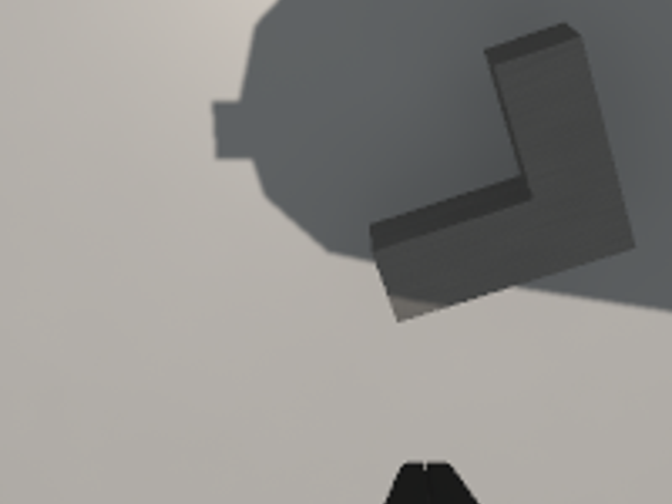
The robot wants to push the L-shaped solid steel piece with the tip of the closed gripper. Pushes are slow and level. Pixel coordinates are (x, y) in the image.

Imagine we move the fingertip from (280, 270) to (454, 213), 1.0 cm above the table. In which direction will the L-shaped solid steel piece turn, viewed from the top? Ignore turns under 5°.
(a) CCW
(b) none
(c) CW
b
